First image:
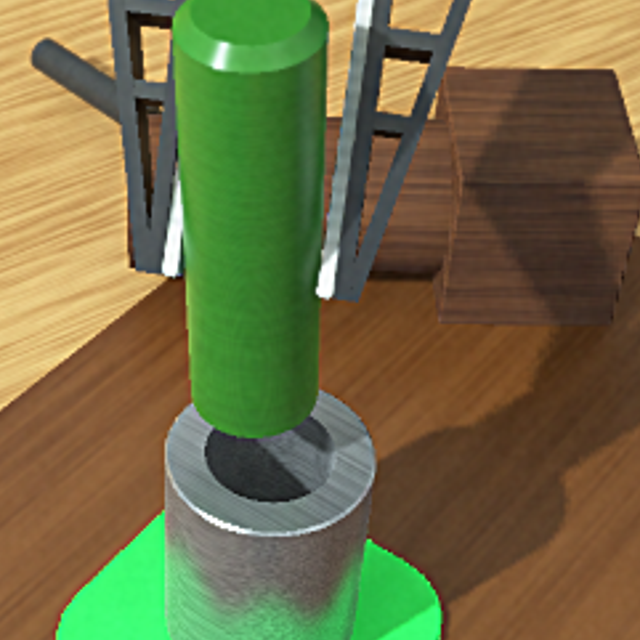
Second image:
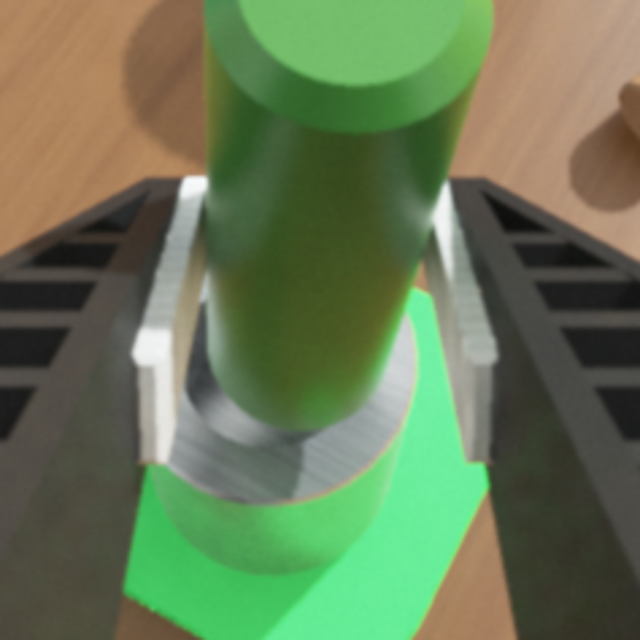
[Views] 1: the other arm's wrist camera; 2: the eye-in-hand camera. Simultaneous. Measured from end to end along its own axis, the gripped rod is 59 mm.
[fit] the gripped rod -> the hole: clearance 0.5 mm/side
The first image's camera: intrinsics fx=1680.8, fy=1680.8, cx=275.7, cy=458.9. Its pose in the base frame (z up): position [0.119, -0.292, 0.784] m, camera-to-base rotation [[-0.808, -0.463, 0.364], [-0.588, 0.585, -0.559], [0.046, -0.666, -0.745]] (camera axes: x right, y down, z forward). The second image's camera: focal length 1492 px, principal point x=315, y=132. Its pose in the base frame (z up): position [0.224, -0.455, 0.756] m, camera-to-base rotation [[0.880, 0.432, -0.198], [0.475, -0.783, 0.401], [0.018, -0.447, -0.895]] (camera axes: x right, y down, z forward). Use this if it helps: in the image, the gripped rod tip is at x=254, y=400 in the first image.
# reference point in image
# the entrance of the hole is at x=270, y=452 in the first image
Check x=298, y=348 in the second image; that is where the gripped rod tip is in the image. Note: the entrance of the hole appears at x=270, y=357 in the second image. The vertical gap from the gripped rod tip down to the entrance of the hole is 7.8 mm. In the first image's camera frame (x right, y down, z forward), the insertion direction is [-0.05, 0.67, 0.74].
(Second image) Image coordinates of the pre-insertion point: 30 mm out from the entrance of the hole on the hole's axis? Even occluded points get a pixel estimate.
x=267, y=236
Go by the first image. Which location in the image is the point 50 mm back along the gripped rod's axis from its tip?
x=251, y=84
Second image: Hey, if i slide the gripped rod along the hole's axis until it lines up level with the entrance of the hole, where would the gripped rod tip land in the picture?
x=297, y=374
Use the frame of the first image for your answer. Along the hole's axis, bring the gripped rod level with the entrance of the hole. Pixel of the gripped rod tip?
x=252, y=440
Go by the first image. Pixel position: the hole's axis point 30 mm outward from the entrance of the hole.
x=281, y=284
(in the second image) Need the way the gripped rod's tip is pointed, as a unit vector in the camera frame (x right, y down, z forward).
[-0.06, 0.47, 0.88]
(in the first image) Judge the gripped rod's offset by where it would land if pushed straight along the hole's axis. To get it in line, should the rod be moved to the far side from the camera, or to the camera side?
To the camera side, 1.9 mm.
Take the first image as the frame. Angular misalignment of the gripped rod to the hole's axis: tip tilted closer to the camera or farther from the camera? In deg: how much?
farther, 1 degree
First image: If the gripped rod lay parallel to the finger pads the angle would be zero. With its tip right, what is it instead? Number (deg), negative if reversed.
3
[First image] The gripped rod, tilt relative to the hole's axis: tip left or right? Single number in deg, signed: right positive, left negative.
2
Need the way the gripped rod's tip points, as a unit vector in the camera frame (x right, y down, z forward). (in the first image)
[0.00, 0.65, 0.76]
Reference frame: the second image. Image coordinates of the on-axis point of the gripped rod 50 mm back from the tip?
x=339, y=71
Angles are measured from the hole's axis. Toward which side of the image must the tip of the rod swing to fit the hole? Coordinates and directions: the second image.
Right
